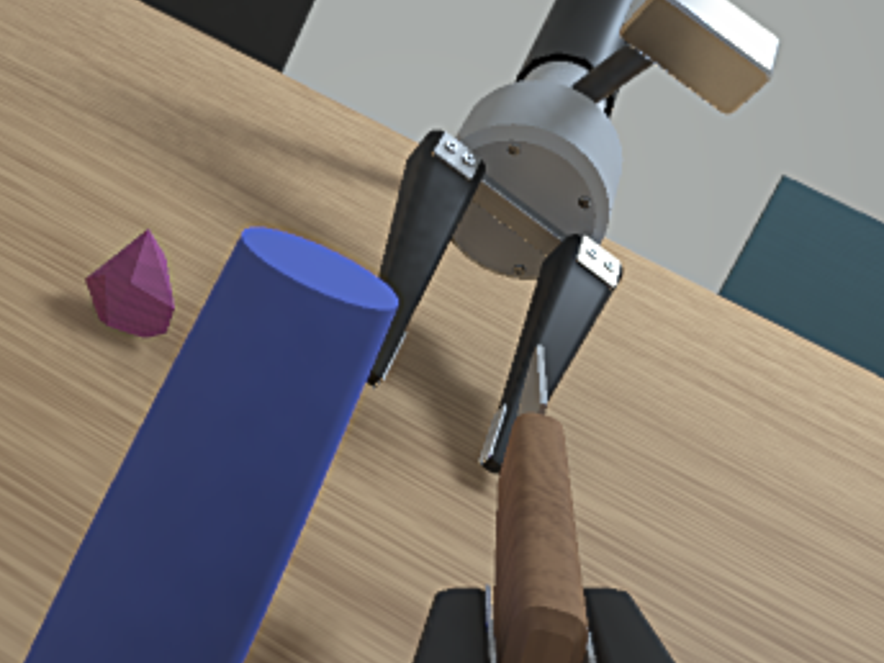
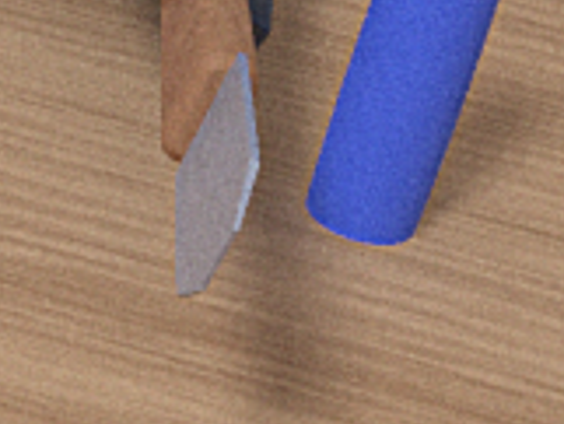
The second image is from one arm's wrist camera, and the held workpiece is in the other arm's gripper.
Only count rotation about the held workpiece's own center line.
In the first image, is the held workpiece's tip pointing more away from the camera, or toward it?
away

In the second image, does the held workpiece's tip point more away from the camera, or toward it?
toward

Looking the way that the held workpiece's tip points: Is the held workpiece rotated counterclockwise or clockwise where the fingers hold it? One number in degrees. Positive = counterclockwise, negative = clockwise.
-14
